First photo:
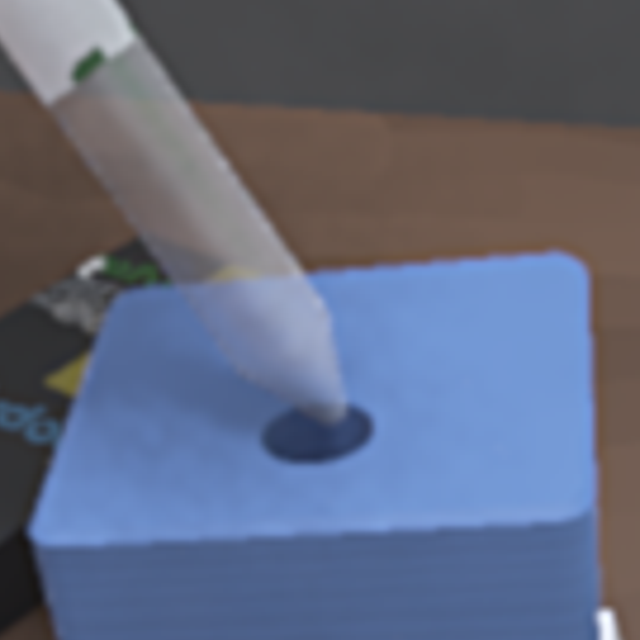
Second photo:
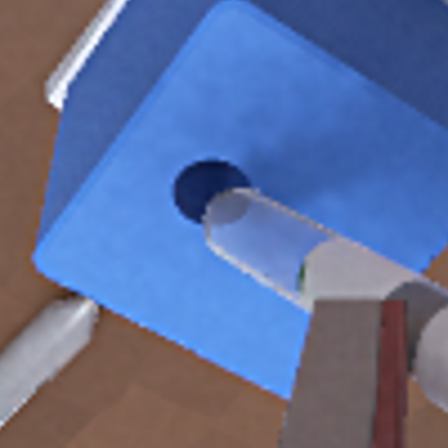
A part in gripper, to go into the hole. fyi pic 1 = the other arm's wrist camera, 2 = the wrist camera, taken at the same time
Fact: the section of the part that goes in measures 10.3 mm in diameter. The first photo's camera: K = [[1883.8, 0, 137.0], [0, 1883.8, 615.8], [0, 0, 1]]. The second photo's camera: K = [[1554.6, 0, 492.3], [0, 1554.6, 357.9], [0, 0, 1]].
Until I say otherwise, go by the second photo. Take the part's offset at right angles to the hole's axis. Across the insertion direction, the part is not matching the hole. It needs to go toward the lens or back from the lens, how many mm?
Toward the lens, 2.2 mm.
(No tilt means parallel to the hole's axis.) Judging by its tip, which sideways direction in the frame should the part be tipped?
Right
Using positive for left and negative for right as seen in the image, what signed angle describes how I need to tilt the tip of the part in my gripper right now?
-22°
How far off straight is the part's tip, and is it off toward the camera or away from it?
20°, away from the camera
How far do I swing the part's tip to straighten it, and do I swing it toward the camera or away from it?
20°, toward the camera
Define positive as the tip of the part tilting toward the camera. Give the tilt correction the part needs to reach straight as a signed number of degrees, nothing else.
20
